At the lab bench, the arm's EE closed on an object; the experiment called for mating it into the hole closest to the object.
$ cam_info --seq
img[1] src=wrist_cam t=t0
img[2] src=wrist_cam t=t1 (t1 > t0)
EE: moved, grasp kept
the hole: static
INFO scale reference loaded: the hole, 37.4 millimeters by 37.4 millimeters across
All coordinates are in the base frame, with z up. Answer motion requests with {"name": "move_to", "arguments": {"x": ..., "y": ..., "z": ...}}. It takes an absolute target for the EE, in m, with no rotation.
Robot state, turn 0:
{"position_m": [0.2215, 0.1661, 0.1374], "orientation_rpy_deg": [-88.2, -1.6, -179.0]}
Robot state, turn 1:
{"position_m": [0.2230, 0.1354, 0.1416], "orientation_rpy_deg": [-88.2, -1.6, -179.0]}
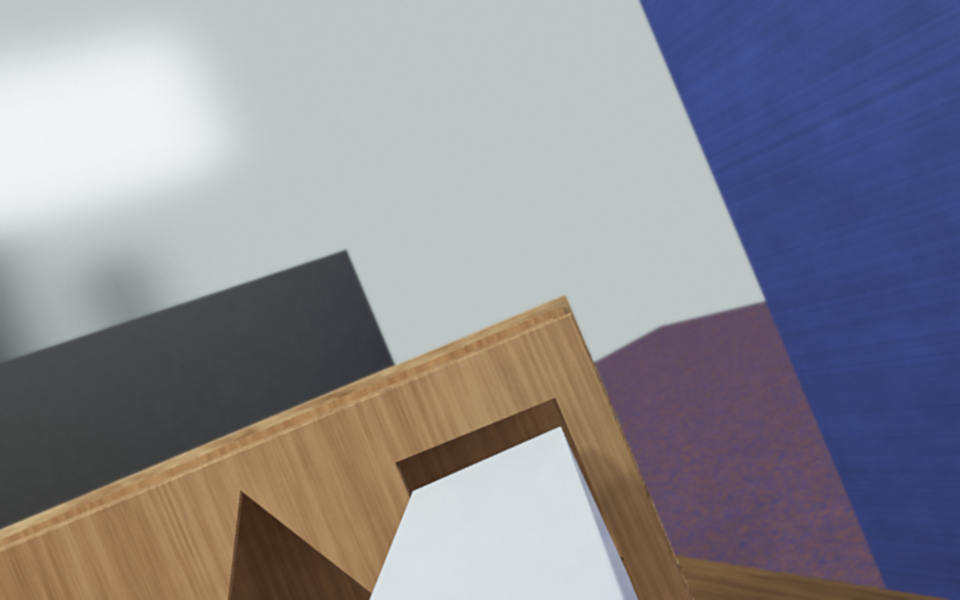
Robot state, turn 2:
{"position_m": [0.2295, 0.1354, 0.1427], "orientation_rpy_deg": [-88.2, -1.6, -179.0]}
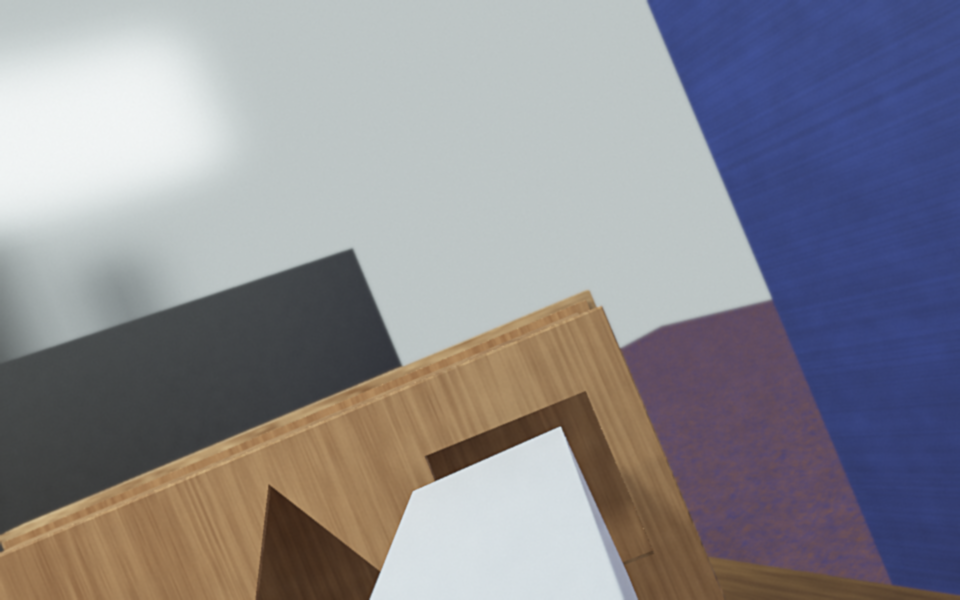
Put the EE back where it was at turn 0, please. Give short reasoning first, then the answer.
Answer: Now at [0.2295, 0.1354, 0.1427]
Move by [-0.0080, 0.0307, -0.0053]
x: 0.2295 - 0.0080 = 0.2215
y: 0.1354 + 0.0307 = 0.1661
z: 0.1427 - 0.0053 = 0.1374
Final answer: {"name": "move_to", "arguments": {"x": 0.2215, "y": 0.1661, "z": 0.1374}}
